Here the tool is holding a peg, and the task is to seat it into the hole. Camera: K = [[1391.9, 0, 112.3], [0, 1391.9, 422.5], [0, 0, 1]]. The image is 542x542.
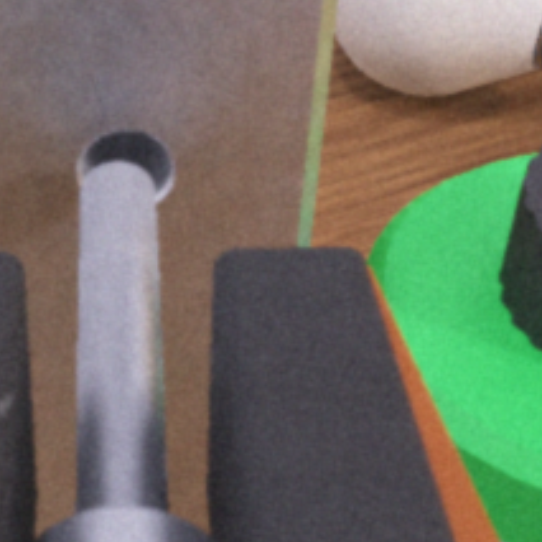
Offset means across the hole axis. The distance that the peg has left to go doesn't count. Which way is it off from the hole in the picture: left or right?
Left

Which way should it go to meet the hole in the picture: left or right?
Right

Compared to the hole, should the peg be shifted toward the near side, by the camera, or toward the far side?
Toward the far side, 0.7 mm.

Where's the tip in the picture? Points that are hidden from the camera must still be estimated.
(117, 185)

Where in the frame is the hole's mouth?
(126, 171)

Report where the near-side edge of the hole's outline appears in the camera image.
(125, 133)

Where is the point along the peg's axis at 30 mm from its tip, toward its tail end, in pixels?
(121, 471)

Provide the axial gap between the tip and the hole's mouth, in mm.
2.8 mm

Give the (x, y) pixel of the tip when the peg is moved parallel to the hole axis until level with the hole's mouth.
(117, 164)
